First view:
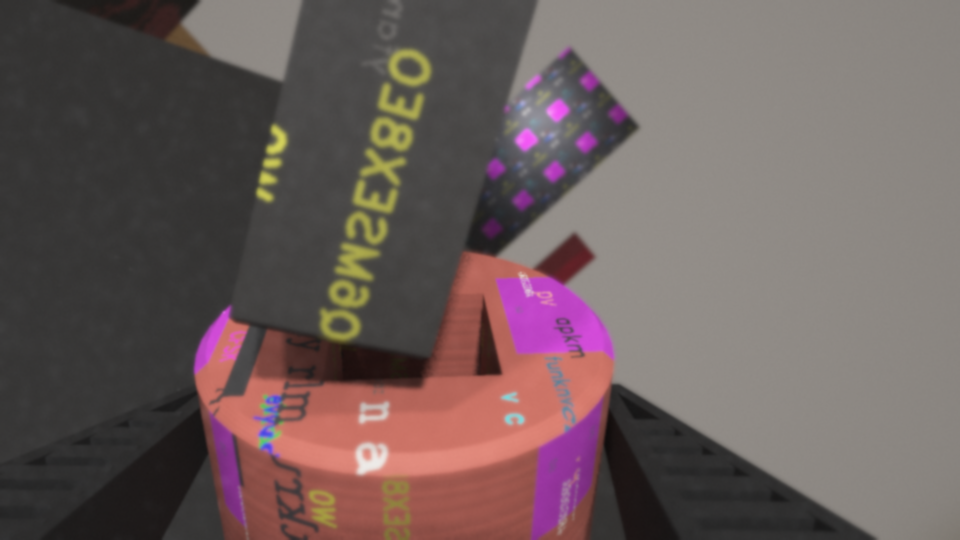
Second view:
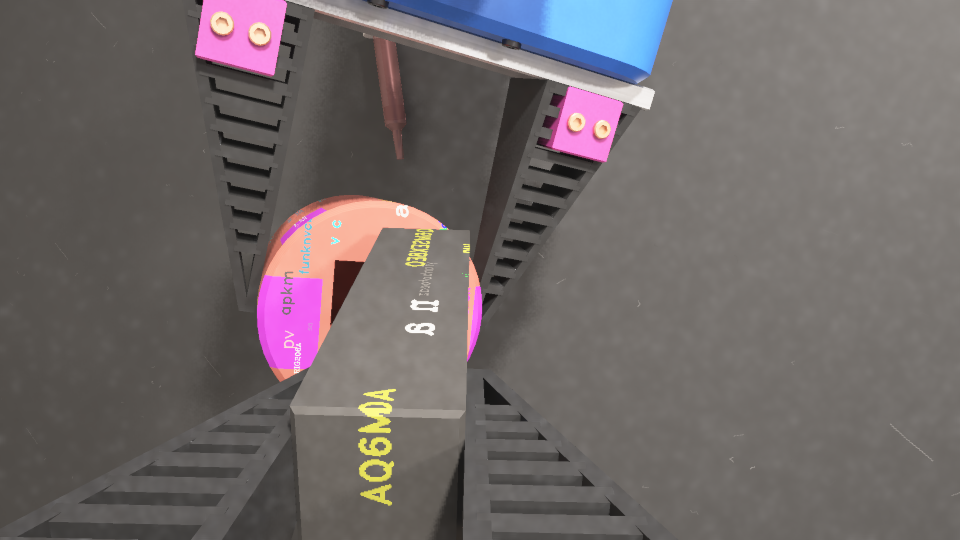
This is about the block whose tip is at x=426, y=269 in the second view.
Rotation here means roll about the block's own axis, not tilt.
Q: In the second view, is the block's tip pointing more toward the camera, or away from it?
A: Away
